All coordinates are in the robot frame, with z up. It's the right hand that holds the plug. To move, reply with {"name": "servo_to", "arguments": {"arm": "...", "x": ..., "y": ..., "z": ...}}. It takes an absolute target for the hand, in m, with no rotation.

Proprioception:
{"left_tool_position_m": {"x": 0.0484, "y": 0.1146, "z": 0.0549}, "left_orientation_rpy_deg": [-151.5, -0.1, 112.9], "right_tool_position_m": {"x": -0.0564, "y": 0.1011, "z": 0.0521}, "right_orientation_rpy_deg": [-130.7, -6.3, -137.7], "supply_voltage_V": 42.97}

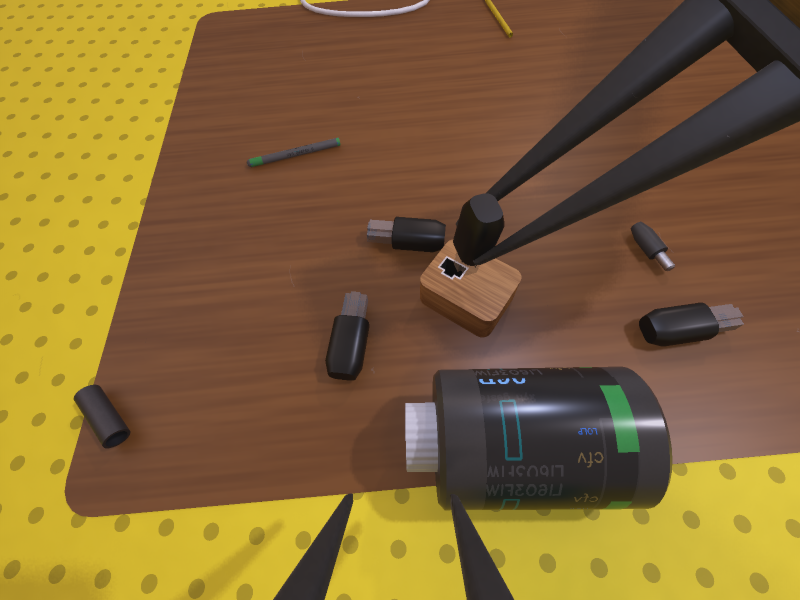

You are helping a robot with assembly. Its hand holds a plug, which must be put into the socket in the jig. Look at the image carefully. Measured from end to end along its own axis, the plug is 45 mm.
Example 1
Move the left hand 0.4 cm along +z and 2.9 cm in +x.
{"name": "servo_to", "arguments": {"arm": "left", "x": 0.0774, "y": 0.1146, "z": 0.0589}}

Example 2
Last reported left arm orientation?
[-151.5, -0.1, 112.9]
